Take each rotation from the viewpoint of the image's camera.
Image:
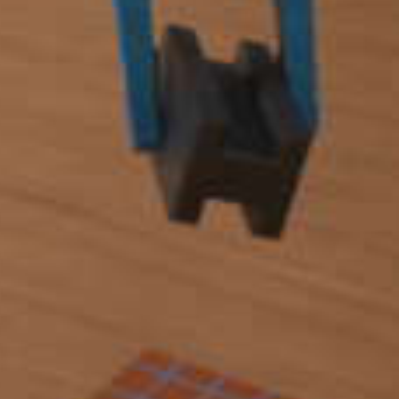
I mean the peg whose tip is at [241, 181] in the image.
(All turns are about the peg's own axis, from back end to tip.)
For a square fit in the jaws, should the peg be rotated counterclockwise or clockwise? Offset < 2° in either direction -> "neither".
counterclockwise
